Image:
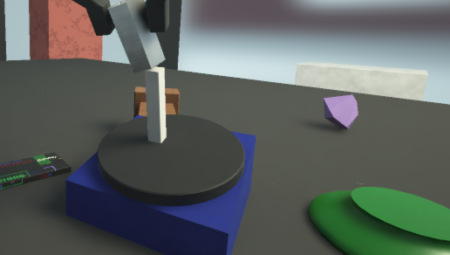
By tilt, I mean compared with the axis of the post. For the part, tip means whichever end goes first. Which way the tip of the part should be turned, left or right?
It should be turned to the left.
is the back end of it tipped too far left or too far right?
left
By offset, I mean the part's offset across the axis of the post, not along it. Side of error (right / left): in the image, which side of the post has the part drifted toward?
Left
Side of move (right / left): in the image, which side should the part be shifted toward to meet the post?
Right
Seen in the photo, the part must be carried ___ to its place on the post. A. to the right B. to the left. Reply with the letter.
A
